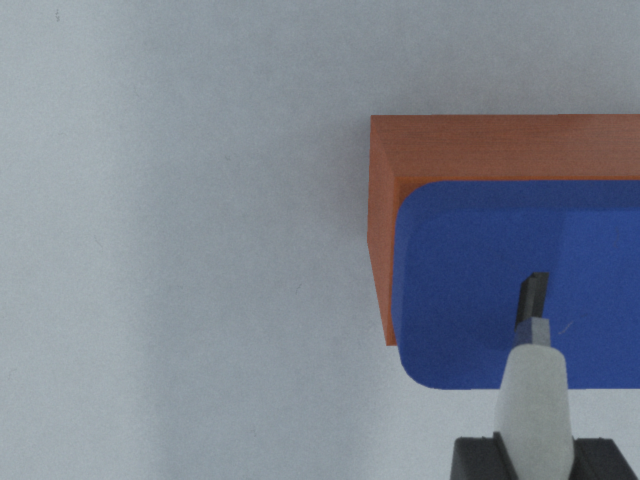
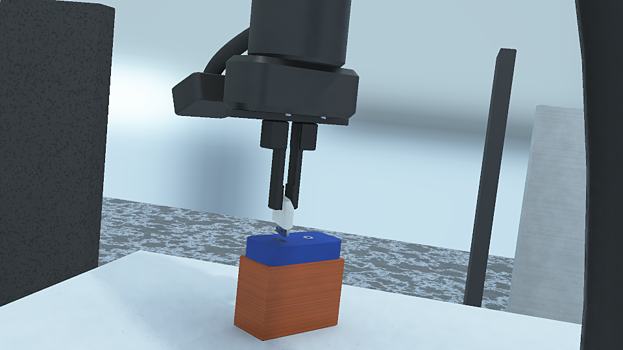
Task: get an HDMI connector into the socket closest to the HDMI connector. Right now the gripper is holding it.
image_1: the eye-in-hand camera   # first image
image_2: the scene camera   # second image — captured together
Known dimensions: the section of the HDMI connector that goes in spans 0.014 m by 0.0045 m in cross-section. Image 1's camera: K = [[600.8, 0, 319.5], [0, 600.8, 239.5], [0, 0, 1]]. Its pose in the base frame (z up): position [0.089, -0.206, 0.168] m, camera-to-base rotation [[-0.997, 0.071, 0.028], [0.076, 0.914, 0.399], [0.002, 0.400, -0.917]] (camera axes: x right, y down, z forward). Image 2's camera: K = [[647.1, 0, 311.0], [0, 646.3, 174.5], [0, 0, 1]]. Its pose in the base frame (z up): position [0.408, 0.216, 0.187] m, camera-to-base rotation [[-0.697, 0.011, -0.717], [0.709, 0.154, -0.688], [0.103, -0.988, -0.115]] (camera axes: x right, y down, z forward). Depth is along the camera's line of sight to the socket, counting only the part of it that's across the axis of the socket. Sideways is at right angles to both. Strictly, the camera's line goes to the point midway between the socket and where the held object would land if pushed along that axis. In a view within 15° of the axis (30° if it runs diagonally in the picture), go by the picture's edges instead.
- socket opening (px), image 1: [530, 307]
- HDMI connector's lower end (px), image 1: [526, 344]
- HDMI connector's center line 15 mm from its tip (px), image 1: [528, 416]
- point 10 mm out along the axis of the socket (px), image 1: [550, 338]
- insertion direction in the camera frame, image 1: [0.00, -0.40, 0.92]
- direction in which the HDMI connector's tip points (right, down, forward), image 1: [0.24, -0.61, 0.76]
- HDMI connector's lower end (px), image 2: [281, 233]
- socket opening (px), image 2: [280, 239]
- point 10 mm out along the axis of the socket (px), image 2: [281, 227]
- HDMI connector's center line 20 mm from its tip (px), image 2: [283, 211]
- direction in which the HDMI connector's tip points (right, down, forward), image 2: [-0.08, 0.89, 0.46]
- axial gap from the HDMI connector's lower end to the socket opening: 6 mm
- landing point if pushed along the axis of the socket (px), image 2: [280, 241]
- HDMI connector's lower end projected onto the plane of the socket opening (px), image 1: [515, 325]

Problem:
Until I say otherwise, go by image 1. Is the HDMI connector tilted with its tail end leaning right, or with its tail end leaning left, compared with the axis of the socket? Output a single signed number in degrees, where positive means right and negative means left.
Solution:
-20

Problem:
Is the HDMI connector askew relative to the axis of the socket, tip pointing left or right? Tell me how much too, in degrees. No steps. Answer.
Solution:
20° right

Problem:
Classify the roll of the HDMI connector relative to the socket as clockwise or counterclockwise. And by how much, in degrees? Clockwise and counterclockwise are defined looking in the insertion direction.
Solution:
1° clockwise

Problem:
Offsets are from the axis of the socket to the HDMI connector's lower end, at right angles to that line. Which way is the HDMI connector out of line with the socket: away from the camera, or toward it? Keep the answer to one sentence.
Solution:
It is out of line away from the camera.

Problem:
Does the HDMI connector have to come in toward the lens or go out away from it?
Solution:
in

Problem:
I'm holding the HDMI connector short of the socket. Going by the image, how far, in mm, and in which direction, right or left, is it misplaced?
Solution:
4 mm, left

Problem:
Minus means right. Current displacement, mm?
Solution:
4 mm

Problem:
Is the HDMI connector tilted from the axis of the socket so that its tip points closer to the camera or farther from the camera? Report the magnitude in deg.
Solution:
5° closer
